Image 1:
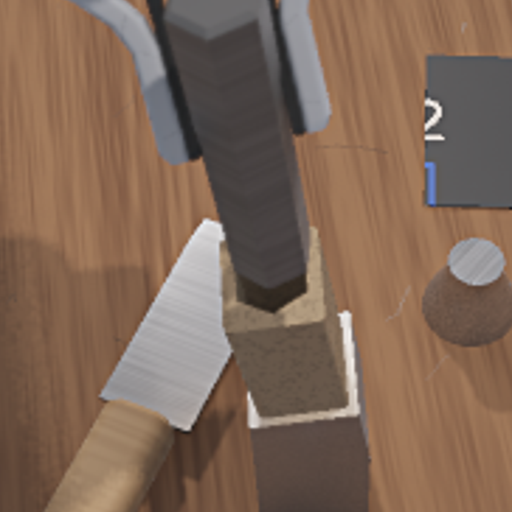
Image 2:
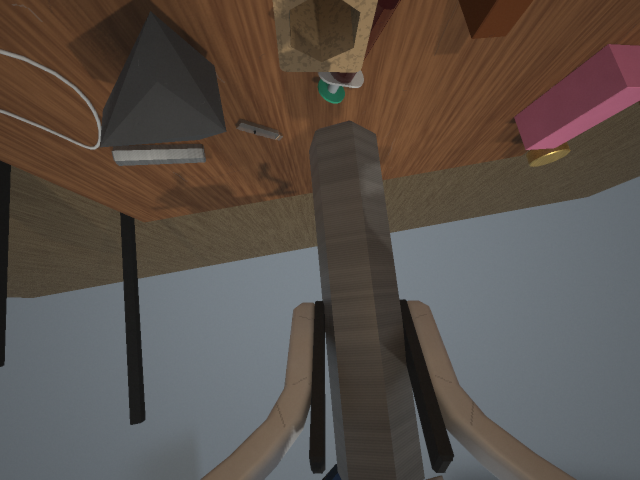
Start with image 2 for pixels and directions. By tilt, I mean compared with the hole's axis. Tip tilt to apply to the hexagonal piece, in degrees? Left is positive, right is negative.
-3°
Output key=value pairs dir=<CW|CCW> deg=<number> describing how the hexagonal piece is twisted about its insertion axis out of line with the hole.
dir=CW deg=9
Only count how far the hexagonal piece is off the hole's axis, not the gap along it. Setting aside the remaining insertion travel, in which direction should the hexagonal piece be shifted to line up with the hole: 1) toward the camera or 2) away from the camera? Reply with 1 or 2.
1
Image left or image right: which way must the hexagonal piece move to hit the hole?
Image left
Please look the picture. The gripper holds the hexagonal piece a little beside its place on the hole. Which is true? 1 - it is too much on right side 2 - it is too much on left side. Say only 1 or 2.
1
